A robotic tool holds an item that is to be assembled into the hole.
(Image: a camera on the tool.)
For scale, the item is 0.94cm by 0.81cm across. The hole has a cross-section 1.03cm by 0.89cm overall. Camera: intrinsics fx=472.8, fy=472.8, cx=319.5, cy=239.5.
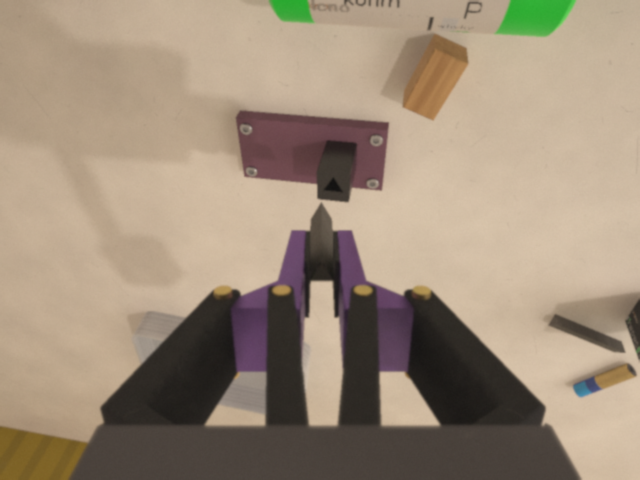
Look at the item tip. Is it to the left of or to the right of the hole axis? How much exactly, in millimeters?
2.1 mm left
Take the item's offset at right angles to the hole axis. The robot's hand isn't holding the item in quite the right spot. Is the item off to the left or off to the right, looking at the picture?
It's off to the left.
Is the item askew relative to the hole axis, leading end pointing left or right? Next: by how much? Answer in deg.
6° left
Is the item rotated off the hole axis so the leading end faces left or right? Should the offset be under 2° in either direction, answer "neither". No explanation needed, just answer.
Left
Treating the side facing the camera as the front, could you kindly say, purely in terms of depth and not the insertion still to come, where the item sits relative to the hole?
In front of it
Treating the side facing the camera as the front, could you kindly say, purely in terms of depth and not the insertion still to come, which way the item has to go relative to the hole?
Toward the back
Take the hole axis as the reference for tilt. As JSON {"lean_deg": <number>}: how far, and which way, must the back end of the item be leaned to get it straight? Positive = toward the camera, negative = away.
{"lean_deg": -20}
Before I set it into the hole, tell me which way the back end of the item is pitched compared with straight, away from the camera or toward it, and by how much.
Toward the camera by 20°
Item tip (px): (321, 213)
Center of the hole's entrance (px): (333, 186)
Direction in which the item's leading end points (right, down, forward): [0.00, -0.43, 0.90]
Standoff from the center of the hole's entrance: 31.2 mm
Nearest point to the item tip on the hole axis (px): (322, 228)
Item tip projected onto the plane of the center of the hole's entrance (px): (332, 171)
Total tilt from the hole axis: 21°
